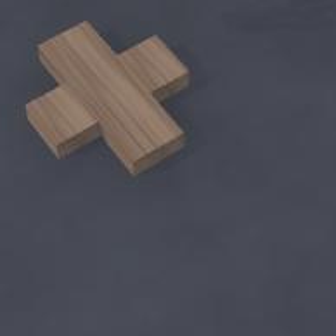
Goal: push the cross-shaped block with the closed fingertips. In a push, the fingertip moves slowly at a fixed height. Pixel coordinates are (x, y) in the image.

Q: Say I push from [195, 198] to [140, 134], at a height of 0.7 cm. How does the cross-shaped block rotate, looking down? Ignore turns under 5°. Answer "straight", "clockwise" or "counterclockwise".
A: straight
